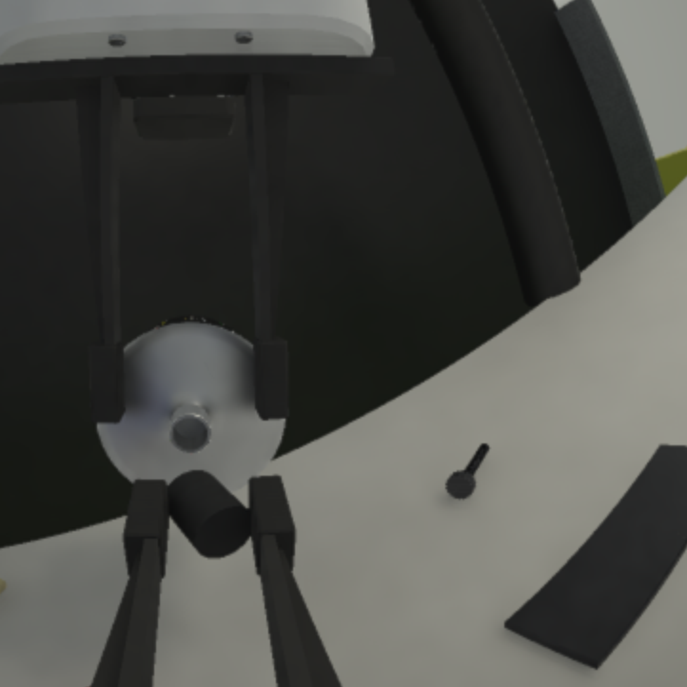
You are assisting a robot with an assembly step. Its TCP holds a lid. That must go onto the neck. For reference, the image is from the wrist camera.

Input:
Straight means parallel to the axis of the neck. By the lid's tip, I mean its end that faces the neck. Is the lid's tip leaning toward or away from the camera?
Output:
It's leaning toward the camera.
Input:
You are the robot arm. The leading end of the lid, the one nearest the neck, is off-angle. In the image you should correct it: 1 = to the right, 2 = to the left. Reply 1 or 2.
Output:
1
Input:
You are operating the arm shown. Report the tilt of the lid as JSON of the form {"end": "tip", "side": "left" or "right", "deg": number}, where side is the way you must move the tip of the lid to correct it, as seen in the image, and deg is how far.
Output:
{"end": "tip", "side": "right", "deg": 26}
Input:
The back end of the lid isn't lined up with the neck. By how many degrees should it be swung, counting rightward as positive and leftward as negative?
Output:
-26°
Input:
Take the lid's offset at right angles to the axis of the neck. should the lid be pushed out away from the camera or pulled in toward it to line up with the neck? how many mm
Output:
pulled in toward the camera, 15.8 mm
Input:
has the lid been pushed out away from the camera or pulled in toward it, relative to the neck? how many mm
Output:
pushed out away from the camera, 15.8 mm
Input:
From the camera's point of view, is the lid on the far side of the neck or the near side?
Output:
The far side
